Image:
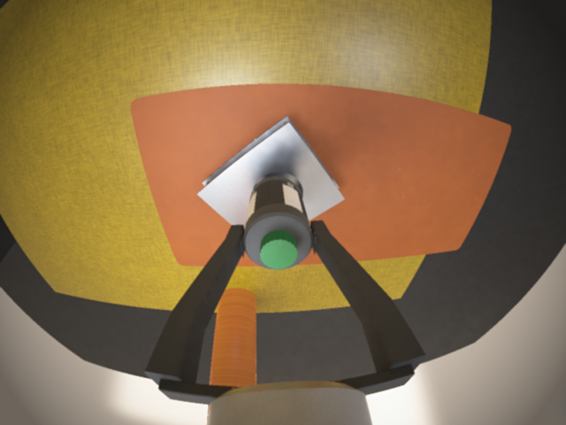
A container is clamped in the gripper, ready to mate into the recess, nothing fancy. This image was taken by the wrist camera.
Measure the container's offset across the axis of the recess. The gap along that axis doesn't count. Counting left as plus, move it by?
-2.4 mm
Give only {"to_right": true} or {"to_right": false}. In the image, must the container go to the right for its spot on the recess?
{"to_right": true}
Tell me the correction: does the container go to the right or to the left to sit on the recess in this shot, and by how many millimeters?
To the right, 2.4 millimeters
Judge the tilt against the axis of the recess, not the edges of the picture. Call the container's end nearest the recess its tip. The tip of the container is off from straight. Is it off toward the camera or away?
away
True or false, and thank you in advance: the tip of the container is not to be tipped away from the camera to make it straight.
True
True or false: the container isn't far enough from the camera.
True
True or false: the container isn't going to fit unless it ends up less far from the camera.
False
